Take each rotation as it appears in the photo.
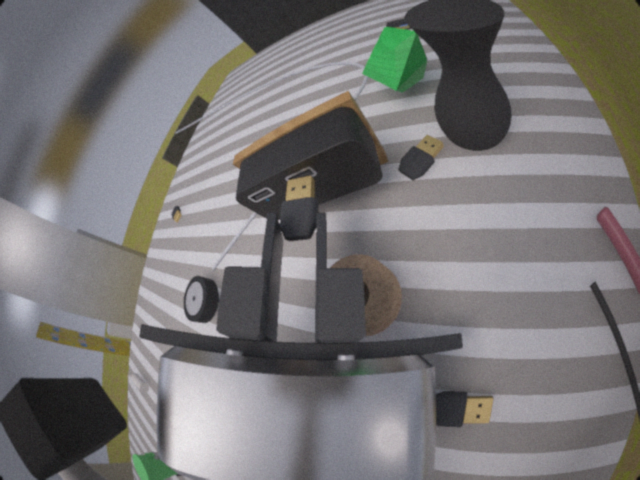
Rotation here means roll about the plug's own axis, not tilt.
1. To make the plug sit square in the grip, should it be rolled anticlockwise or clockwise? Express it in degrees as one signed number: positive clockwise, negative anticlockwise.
19
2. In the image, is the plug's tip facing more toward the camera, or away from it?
away
